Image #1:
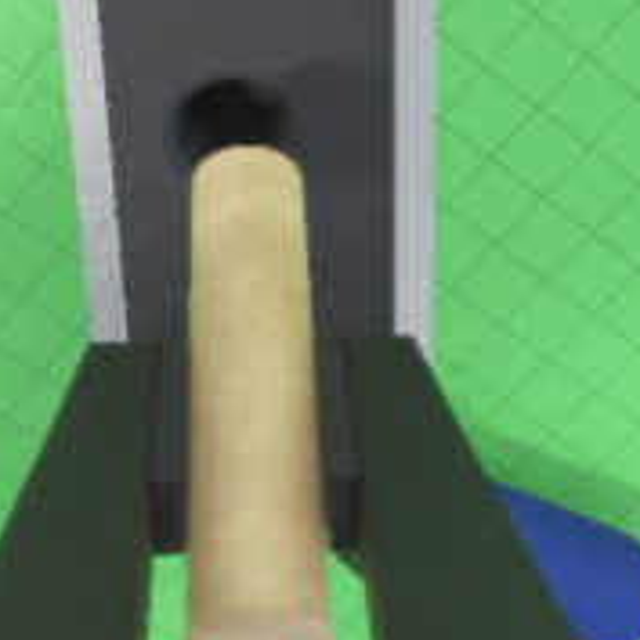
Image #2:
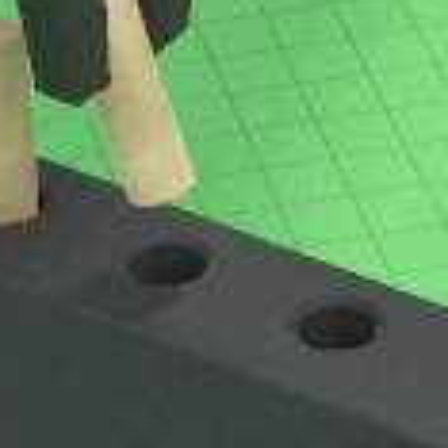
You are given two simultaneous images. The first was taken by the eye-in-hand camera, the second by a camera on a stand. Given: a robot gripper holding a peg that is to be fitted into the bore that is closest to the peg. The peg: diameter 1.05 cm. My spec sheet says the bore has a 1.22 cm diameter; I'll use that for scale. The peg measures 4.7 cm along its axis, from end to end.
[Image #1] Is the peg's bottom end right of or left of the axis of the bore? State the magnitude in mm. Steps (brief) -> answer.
Leading end at (246, 179), bore at (231, 136)
Gap along the axis ≈ 12.9 mm
Pushed straight in, it lands at (245, 125)
Its miss has a component of 13.9 px right
Scale that way ≈ 9.45 px/mm
Offset = 13.9 / 9.45 = 1.5 mm
Answer: right, 1.5 mm
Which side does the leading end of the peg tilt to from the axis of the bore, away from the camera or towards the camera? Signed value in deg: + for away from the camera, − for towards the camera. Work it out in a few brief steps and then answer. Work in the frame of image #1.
Leading end at (246, 179)
30 mm back along its center line: (253, 448)
If it were straight, that would be at (252, 355)
The difference has a component of 105.6 px away from the camera
At about 10.71 px/mm, that's 105.6 / 10.71 = 9.9 mm
Its back end leans asin(9.9 / 30) = 19° that way, so its leading end points towards the camera
Answer: -19
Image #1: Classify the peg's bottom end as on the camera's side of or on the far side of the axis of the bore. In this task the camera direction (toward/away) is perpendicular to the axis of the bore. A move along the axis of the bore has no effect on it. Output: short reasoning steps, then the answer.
Image #1: leading end at (246, 179), bore at (231, 136)
Image #2: leading end at (163, 194), bore at (166, 259)
Let g be the gap along the axis, d the offset away from image #1's camera, and s the offset to the right in image #1
s ≈ 1.5 mm
In image #1 it looks 4.2 mm out along the axis: 0.41 g + 0.91 d - 0.01 s = 4.2
In image #2 it looks 9.7 mm out along the axis: 0.83 g + 0.36 d - 0.42 s = 9.7
Solving: g = 13.0 mm, d = -1.2 mm
Answer: camera's side
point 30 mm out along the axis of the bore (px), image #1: (232, 281)
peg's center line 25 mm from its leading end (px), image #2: (112, 42)
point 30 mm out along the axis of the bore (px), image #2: (158, 89)
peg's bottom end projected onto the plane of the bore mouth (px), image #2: (167, 266)
